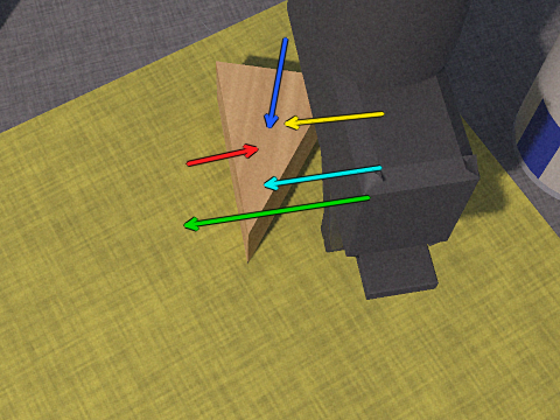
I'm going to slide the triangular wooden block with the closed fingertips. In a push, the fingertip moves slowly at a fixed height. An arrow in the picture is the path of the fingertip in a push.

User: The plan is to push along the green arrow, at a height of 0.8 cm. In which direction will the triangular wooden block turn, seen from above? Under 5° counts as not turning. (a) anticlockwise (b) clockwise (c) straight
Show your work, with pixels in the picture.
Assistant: The push goes from (368, 197) to (186, 225).
In the picture, it goes mostly left.
The center of mass is at (266, 139). Projected to the push's height, it's at (265, 148).
The push's line passes below the center of mass.
Pushing left, below the center of mass, turns it clockwise.
Answer: b
